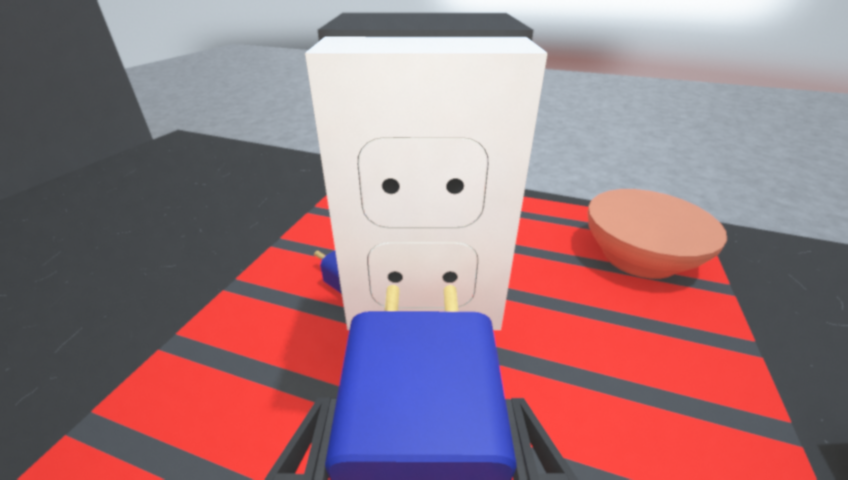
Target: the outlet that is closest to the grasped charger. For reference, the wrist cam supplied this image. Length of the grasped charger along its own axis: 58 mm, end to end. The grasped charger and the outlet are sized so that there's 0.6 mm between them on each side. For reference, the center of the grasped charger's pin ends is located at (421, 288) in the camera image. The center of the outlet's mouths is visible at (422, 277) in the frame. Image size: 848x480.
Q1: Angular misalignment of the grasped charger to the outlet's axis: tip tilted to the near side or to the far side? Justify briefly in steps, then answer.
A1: If it were straight, the grasped charger would be seen about 43° from end-on
It's seen about 46° from end-on
Its tail end leans 46 - 43 = 3° to the far side, so its tip points to the near side
So: near side
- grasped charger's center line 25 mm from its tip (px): (421, 352)
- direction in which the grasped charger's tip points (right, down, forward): [0.00, -0.62, 0.79]
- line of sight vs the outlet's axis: 41°
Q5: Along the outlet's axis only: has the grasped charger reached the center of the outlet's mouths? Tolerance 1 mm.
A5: no
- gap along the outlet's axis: 5.8 mm
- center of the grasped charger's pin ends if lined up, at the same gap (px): (422, 288)
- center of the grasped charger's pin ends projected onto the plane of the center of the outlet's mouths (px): (421, 277)
